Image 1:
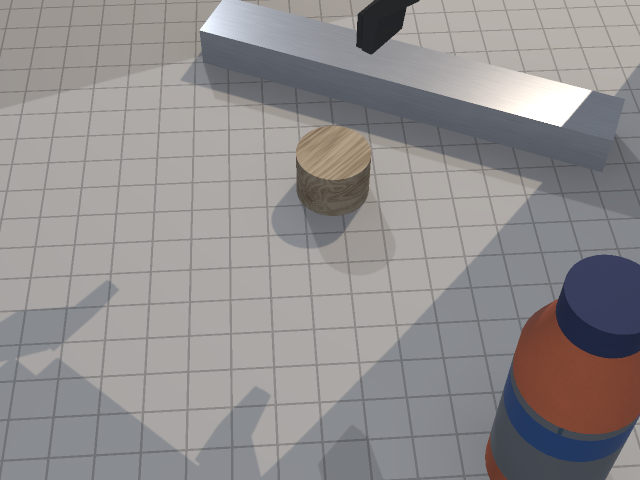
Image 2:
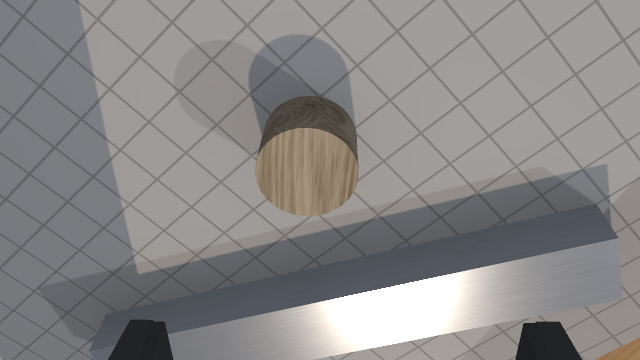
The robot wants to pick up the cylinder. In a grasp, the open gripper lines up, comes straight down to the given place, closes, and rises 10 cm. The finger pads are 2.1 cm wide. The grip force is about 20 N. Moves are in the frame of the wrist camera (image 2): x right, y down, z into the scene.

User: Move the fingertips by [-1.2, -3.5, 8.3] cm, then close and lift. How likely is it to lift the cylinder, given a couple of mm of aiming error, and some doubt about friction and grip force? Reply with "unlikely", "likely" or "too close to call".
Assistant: too close to call

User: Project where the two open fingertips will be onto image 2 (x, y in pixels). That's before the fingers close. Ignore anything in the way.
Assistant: [199, 185] and [401, 184]

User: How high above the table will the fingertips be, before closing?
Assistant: 2.4 cm

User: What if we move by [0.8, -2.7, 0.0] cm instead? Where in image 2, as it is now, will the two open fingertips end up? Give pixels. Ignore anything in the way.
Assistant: [212, 226] and [554, 226]

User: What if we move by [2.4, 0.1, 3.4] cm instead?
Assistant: [294, 322] and [563, 323]
